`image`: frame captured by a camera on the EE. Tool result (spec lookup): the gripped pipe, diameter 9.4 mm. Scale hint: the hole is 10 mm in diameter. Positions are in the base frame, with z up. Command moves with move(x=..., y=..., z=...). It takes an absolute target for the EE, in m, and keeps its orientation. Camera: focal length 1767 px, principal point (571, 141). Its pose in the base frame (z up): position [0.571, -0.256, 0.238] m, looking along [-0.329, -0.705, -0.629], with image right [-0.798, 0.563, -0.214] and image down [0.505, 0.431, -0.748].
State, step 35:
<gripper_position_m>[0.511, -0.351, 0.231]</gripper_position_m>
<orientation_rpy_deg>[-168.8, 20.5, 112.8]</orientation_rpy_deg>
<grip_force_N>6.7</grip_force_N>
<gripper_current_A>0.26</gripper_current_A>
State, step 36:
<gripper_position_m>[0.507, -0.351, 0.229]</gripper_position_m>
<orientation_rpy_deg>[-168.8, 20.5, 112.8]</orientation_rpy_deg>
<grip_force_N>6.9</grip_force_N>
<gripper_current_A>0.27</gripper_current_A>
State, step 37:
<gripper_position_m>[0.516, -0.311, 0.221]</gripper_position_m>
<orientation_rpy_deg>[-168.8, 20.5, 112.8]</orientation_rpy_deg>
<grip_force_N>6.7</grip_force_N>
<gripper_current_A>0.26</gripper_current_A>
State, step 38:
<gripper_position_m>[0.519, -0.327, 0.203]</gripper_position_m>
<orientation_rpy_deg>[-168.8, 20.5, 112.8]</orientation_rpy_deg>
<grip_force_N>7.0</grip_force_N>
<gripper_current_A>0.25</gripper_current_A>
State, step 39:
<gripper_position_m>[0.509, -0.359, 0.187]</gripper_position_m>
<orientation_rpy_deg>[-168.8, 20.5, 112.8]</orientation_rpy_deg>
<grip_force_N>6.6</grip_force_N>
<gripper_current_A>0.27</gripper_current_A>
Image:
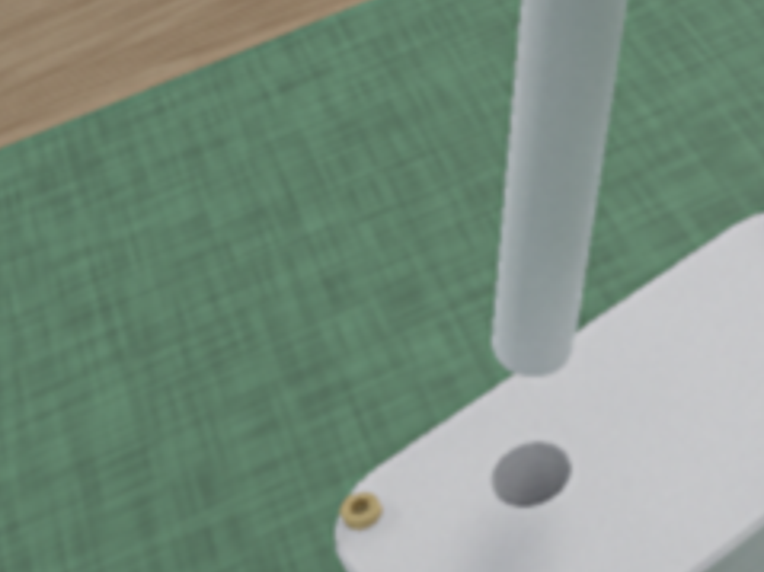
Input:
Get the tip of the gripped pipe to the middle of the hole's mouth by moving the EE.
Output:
move(x=0.516, y=-0.356, z=0.171)
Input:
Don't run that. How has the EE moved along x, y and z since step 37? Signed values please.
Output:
[-0.007, -0.048, -0.034]
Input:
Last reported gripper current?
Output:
0.27 A
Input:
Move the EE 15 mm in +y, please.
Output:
move(x=0.509, y=-0.344, z=0.187)
